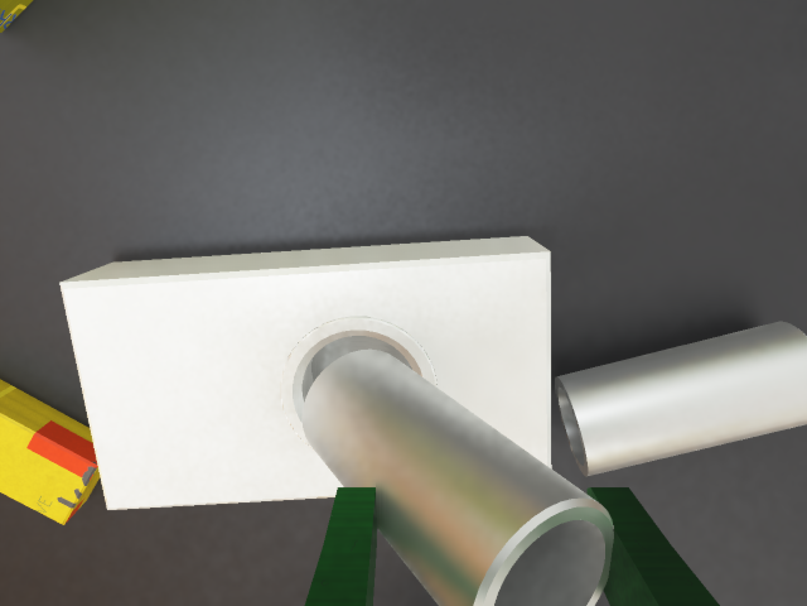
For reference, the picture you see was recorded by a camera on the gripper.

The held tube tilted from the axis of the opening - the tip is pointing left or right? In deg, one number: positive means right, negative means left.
-31
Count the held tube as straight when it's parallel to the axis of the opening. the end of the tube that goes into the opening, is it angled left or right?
left
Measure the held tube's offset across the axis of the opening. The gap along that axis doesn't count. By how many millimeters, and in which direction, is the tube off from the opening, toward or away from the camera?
0.8 mm toward the camera
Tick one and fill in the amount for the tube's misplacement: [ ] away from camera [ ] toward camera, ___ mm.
Toward camera, 0.8 mm
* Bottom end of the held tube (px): [359, 406]
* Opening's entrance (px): [358, 393]
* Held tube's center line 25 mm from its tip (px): [418, 461]
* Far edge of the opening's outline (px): [349, 445]
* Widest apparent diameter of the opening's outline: 116 px
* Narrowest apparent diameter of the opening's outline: 108 px
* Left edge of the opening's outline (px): [301, 383]
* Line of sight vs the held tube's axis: 38°
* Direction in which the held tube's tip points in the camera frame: [-0.51, -0.28, 0.82]
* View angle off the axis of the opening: 23°
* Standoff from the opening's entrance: 8.7 mm
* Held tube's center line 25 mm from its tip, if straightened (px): [349, 462]
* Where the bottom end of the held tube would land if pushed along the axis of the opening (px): [361, 391]
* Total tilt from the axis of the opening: 31°
